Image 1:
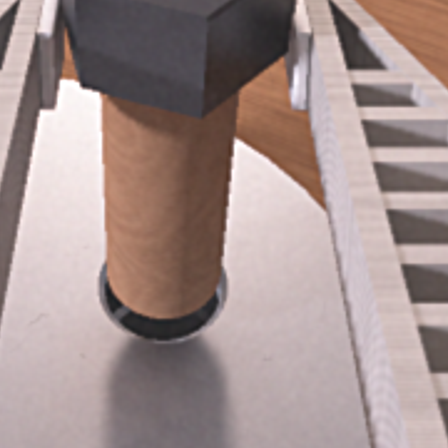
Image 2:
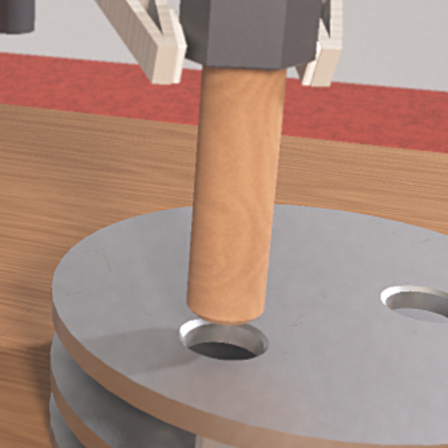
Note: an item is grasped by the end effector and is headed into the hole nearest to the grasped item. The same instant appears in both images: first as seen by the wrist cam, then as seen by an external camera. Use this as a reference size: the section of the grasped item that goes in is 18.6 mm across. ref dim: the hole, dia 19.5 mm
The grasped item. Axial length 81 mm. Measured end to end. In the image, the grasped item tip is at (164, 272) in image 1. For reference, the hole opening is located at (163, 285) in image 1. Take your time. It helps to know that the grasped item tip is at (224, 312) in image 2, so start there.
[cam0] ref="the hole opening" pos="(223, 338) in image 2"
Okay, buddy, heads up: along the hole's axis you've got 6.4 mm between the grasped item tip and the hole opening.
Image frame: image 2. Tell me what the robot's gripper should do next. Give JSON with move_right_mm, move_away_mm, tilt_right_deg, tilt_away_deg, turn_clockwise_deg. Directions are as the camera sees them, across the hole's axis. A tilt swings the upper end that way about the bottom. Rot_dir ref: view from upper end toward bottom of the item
{"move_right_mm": 0.5, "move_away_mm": -1.4, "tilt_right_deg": 1, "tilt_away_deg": -2, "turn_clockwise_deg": 0}
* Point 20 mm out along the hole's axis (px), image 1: (165, 217)
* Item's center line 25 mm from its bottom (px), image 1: (166, 188)
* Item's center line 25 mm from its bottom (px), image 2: (231, 216)
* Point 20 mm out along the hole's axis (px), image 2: (230, 264)
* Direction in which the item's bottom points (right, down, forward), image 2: [0.00, 0.95, 0.32]
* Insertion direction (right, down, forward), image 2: [0.00, 0.93, 0.36]
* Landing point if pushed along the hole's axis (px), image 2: (221, 335)
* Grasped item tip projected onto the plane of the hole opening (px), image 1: (163, 292)

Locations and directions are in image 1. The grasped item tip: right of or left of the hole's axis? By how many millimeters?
0 mm
